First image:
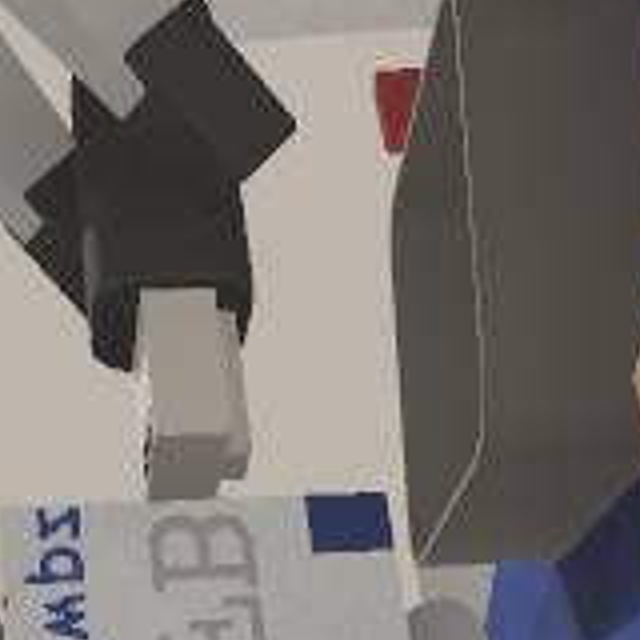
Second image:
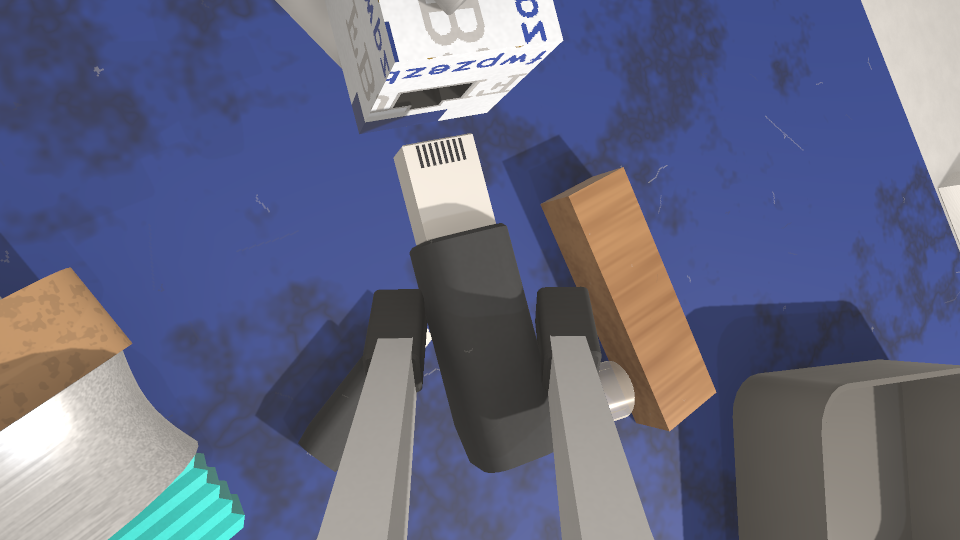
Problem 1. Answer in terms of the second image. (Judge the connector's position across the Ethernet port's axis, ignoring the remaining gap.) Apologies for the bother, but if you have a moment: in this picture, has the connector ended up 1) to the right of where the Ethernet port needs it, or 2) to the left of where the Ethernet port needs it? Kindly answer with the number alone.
2
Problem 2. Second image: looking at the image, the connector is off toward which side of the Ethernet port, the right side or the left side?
the left side
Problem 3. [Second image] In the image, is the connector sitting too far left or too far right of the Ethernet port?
Left
